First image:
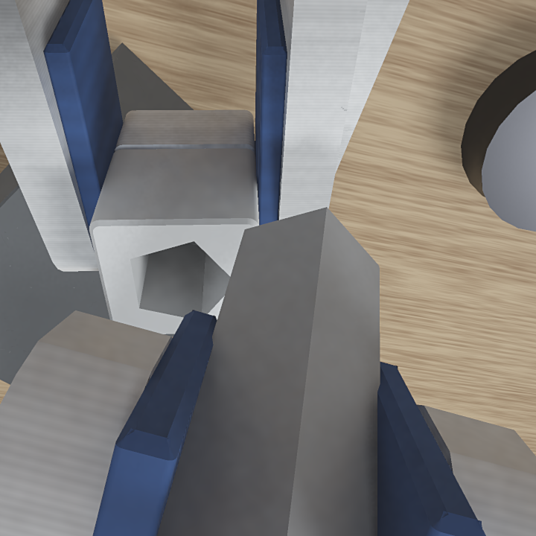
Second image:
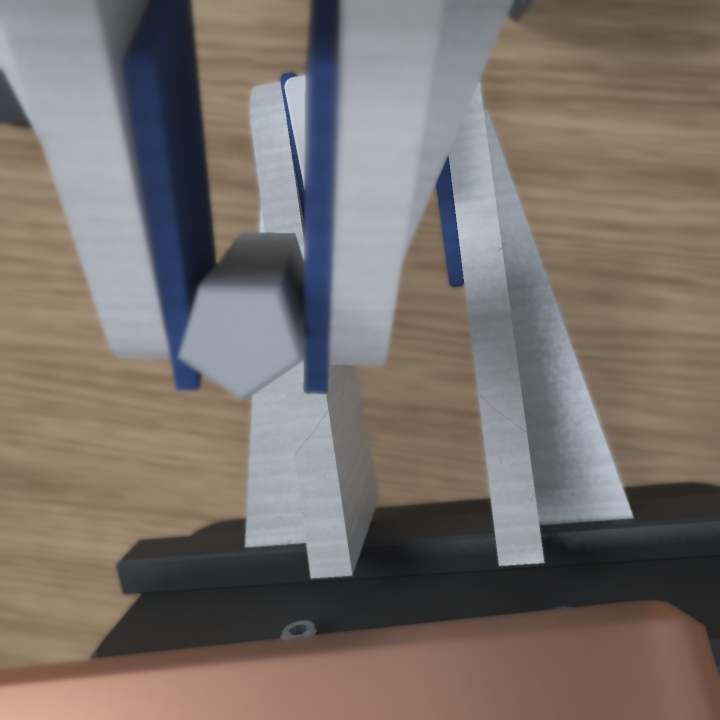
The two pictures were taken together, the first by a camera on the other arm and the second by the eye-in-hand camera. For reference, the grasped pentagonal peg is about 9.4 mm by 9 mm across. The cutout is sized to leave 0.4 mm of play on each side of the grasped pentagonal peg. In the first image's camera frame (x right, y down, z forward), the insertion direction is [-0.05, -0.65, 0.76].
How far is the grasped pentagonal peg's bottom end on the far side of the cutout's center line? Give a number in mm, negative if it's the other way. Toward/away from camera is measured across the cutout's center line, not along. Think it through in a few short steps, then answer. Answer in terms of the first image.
Leading end at [306, 261], cutout at [180, 283]
Gap along the axis ≈ 11.7 mm
Pushed straight in, it lands at [293, 173]
Its miss has a component of 110.9 px nearer to the camera
Scale that way ≈ 8.81 px/mm
Offset = 110.9 / 8.81 = 12.6 mm
Final answer: -12.6

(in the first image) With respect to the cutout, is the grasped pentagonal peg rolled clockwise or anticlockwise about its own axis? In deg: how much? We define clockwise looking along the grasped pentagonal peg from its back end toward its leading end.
6° anticlockwise

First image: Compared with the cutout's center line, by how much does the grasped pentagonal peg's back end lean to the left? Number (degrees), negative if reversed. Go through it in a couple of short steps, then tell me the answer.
Leading end at [306, 261]
10 mm back along its center line: [290, 371]
If it were straight, that would be at [323, 373]
The difference has a component of 32.9 px to the left
At about 17.69 px/mm, that's 32.9 / 17.69 = 1.9 mm
Its back end leans asin(1.9 / 10) = 11° that way, so its leading end points to the right
Final answer: 11
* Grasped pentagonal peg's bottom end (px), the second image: [268, 268]
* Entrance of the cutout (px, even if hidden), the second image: [357, 132]
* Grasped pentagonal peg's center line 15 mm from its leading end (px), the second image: [257, 298]
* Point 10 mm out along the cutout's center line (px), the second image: [344, 136]
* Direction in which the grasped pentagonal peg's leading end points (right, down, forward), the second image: [-0.05, -0.30, 0.95]
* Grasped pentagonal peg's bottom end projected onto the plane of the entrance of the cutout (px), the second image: [292, 249]

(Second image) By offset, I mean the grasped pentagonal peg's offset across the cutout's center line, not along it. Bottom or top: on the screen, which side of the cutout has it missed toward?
bottom

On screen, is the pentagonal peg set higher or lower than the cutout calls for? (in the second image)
lower
